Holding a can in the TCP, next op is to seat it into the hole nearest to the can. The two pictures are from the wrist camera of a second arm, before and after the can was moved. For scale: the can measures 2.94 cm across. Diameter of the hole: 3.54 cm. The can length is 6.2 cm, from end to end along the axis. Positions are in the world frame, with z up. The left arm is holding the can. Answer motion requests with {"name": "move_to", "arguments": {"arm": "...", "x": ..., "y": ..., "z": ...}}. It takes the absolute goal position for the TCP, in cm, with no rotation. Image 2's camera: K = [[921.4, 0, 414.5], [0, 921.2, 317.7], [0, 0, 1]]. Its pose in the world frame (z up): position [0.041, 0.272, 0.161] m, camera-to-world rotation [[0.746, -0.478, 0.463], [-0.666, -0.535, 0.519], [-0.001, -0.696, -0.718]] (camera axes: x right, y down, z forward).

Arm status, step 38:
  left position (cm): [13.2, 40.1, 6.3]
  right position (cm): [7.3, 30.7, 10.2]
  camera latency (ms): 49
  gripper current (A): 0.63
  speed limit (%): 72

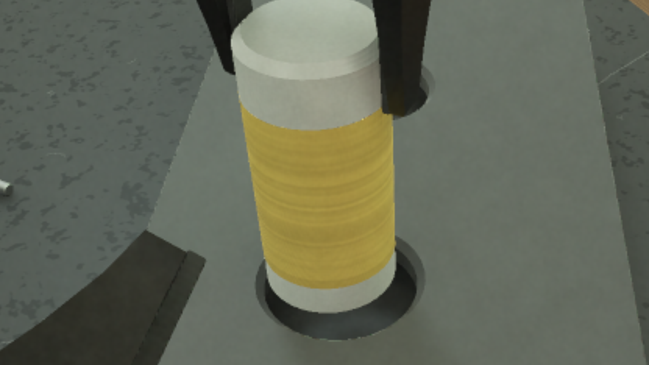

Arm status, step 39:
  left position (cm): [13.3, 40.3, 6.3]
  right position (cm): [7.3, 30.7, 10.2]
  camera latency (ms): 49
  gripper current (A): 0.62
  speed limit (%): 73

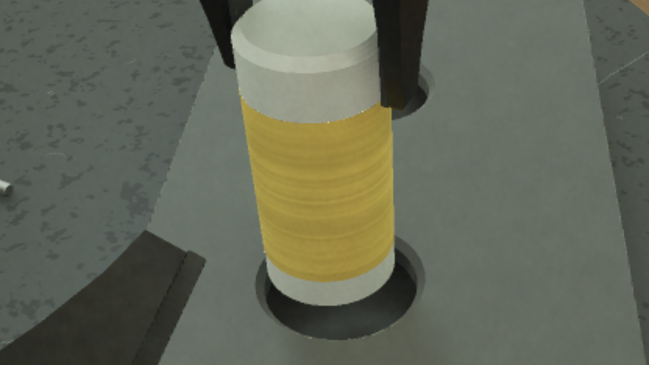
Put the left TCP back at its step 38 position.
{"name": "move_to", "arguments": {"arm": "left", "x": 13.2, "y": 40.1, "z": 6.3}}

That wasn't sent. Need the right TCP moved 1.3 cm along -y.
{"name": "move_to", "arguments": {"arm": "right", "x": 7.3, "y": 29.4, "z": 10.2}}
